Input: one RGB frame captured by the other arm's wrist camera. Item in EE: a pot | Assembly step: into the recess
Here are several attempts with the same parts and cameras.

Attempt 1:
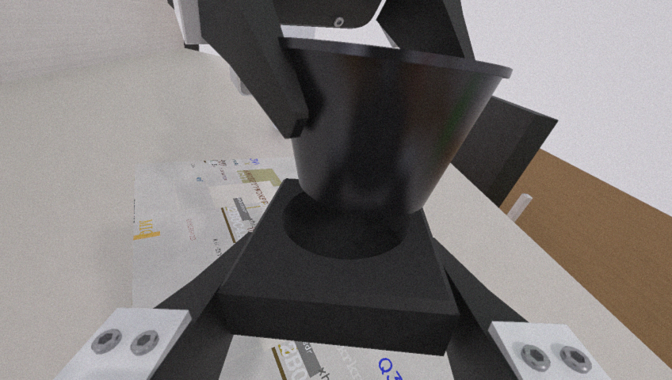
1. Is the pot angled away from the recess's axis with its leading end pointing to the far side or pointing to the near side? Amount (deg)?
Near side, 4°
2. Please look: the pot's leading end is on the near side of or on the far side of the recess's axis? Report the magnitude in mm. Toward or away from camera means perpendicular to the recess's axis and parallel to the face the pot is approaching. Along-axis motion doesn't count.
Far side, 2 mm
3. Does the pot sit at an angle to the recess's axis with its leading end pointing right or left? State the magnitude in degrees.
Left, 6°

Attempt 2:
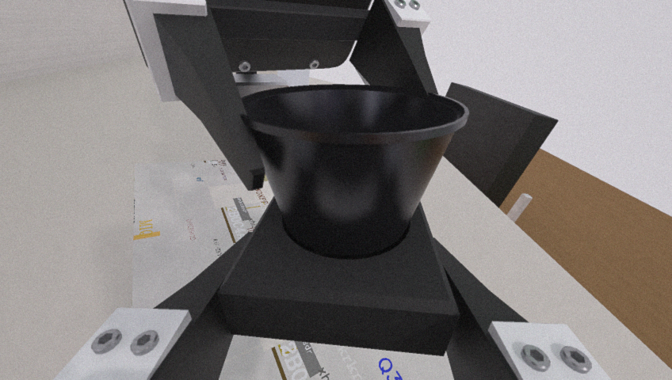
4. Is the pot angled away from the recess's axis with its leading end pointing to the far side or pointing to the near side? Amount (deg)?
0°
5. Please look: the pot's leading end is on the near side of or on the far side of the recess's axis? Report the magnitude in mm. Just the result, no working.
0 mm
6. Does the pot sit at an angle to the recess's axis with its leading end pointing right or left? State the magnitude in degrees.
0°

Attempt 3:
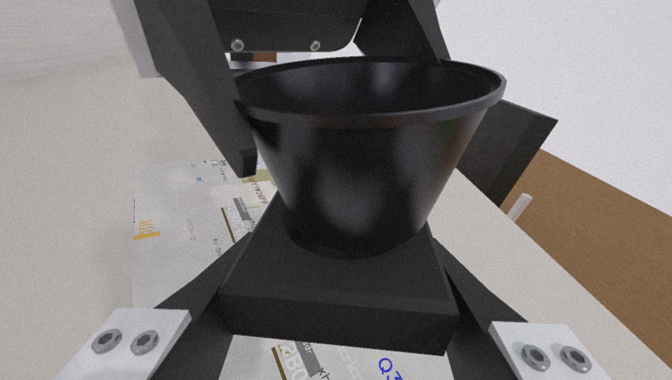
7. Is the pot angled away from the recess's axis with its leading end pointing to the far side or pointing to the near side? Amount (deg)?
Far side, 5°
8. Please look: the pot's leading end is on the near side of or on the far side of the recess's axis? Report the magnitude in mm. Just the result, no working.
Near side, 6 mm
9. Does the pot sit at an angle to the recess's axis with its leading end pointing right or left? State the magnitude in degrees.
Right, 3°

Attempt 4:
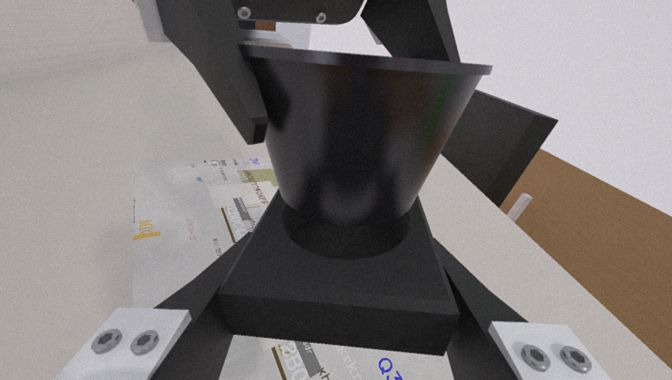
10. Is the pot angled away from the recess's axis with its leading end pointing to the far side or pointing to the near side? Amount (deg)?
Near side, 2°
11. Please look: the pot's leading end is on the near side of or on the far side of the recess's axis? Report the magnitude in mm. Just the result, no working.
Near side, 2 mm
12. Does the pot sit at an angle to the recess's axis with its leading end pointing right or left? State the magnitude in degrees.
Left, 3°

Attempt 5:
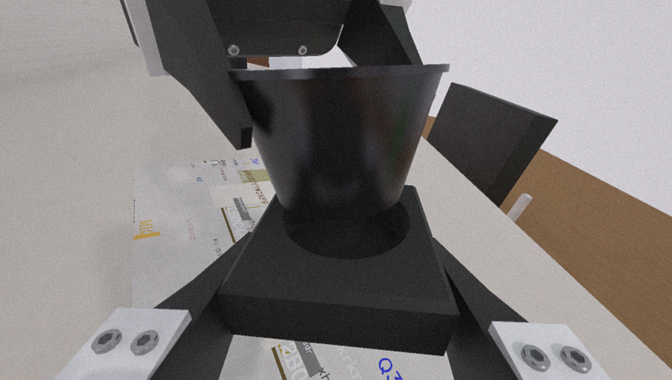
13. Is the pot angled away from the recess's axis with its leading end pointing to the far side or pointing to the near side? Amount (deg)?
Near side, 5°
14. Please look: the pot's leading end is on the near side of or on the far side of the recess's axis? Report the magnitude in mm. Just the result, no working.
Far side, 4 mm
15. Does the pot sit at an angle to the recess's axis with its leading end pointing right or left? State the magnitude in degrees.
Right, 3°

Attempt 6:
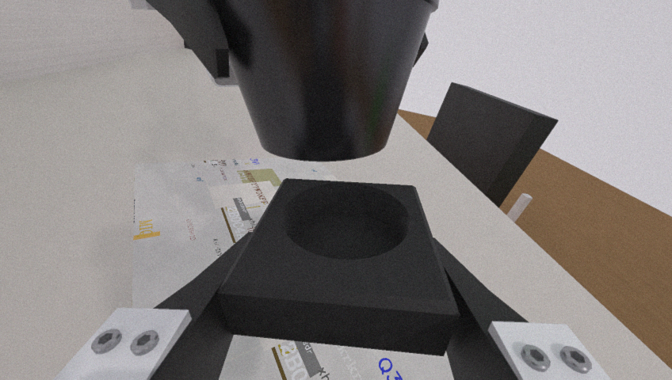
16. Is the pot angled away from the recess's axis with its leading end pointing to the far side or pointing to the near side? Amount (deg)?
Near side, 2°
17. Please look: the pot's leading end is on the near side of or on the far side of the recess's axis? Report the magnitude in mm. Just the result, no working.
Far side, 12 mm
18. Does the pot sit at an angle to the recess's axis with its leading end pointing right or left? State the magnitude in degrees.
0°

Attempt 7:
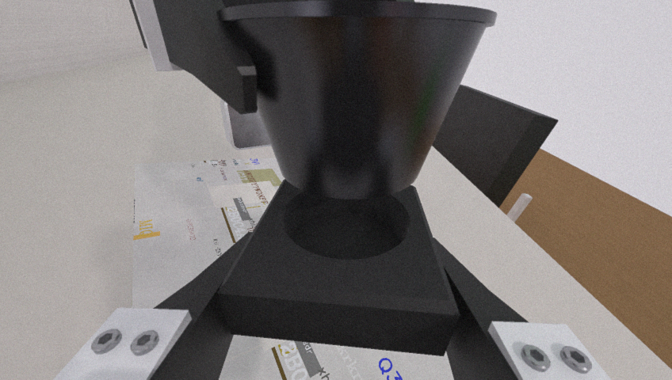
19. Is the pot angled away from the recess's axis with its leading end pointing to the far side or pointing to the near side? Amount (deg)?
0°
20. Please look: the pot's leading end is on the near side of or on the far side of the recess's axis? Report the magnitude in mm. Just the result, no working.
Near side, 1 mm
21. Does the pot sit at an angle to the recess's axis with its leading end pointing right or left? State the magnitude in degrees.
0°
